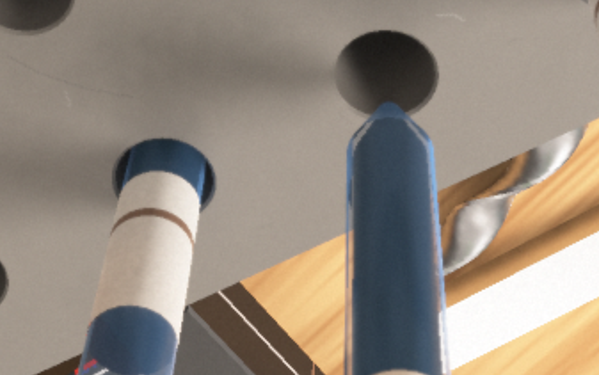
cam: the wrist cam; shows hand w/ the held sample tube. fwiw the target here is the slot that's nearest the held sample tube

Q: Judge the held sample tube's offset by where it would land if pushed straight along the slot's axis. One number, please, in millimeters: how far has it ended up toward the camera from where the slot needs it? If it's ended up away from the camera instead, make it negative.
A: -0.7 mm

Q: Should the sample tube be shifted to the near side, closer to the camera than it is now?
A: Yes
